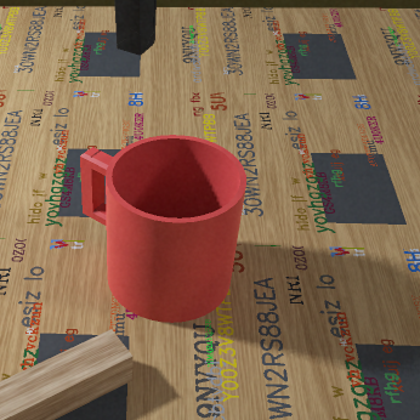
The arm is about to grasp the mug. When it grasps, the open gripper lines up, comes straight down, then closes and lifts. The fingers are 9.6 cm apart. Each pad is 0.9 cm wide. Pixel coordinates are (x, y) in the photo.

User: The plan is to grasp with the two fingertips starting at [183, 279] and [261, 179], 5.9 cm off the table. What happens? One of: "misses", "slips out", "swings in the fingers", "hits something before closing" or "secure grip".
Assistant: slips out
